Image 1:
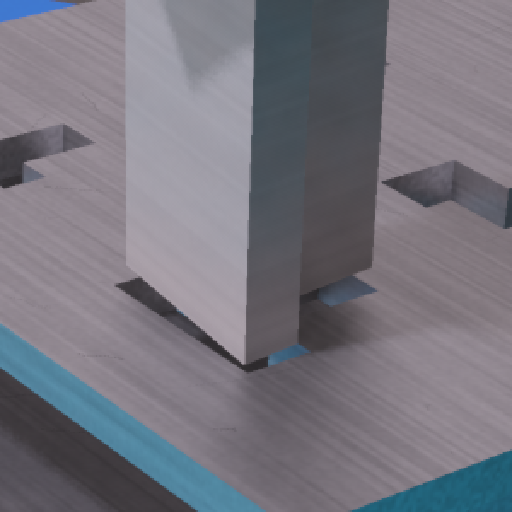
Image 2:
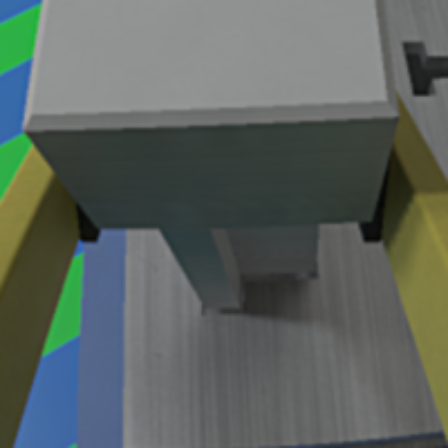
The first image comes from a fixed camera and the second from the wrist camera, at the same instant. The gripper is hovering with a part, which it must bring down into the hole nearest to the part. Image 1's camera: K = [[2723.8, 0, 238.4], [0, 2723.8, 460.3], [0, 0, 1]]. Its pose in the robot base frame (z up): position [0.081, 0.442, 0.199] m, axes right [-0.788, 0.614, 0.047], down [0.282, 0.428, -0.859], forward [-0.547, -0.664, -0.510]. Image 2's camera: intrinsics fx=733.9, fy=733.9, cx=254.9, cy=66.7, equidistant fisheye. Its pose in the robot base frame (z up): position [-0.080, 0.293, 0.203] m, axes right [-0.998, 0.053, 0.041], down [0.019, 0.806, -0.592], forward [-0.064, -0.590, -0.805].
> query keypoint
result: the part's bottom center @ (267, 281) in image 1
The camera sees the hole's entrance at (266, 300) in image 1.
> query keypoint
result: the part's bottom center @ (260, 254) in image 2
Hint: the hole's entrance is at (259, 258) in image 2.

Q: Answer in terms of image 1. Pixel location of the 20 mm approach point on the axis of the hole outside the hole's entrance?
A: (275, 132)
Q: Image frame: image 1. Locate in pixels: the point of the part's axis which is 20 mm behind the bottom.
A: (273, 124)
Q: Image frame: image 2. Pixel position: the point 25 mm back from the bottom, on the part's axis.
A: (252, 214)
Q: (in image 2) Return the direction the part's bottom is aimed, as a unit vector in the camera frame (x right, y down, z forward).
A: [0.06, 0.51, 0.86]
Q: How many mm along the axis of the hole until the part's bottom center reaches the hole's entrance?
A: 2.3 mm
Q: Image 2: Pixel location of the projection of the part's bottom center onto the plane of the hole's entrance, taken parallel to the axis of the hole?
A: (259, 258)
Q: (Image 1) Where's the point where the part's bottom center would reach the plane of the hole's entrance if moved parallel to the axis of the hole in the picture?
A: (266, 300)
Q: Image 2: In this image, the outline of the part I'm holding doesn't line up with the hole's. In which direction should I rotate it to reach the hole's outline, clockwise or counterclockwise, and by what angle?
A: Counterclockwise, 2°.
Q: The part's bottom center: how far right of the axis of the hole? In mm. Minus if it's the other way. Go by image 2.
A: 0.1
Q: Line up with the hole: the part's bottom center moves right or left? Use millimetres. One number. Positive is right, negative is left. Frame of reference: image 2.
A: -0.1
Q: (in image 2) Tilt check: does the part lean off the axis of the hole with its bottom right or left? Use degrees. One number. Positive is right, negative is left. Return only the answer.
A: 5
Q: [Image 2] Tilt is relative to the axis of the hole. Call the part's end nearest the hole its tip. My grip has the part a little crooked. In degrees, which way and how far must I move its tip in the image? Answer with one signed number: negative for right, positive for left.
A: 5°
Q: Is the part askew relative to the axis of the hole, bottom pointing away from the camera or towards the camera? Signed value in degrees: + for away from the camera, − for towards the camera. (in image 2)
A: 6
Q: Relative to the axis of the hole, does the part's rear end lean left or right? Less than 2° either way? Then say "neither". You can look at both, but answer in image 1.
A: neither
